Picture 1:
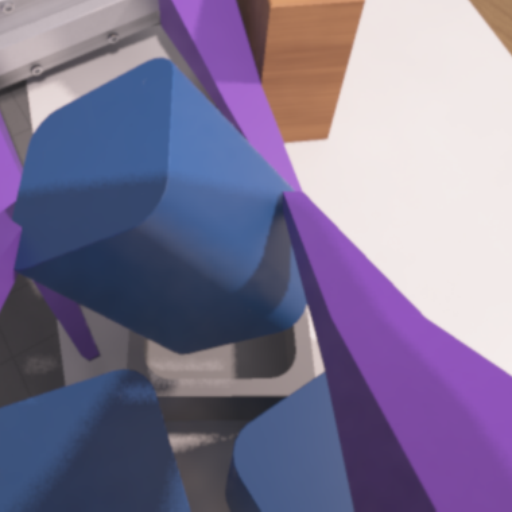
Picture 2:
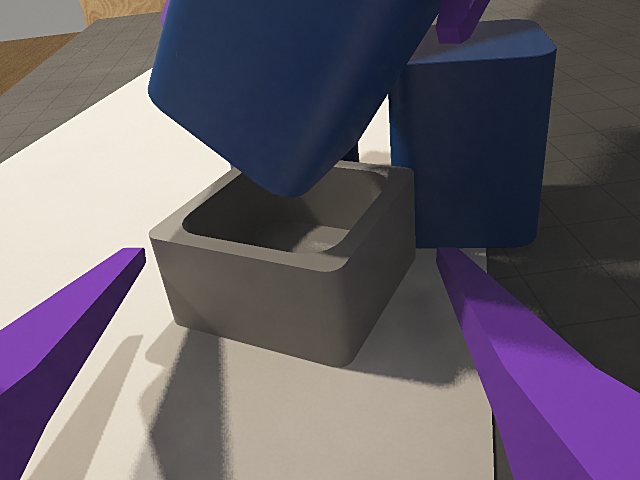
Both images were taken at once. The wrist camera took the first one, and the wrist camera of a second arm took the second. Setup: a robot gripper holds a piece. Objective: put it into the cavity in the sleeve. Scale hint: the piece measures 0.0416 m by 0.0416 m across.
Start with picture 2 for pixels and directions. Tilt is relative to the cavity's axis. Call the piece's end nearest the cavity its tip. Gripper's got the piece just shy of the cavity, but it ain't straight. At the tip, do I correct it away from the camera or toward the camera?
Toward
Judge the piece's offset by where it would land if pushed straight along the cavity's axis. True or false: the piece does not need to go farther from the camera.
True
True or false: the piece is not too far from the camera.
False
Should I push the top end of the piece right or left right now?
Left
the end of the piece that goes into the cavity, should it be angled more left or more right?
right
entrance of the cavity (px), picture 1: (219, 305)
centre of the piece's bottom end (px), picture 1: (230, 266)
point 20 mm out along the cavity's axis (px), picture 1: (220, 275)
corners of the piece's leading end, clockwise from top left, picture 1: (169, 223), (296, 176), (311, 324), (163, 360)
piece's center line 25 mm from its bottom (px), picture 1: (173, 224)
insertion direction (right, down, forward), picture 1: [0.00, 0.56, 0.83]
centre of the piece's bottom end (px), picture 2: (263, 112)
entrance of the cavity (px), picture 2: (287, 200)
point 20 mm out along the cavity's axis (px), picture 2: (276, 124)
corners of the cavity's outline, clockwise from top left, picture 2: (168, 229), (259, 158), (396, 173), (326, 259)
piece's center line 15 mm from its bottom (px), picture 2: (286, 59)
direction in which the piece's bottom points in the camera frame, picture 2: [-0.41, 0.60, 0.69]
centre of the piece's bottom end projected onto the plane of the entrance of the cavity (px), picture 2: (277, 200)
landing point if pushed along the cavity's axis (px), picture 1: (227, 303)
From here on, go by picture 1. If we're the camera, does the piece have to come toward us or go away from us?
toward us
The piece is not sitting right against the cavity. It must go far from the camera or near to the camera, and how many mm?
Near to the camera, by 1.0 mm.
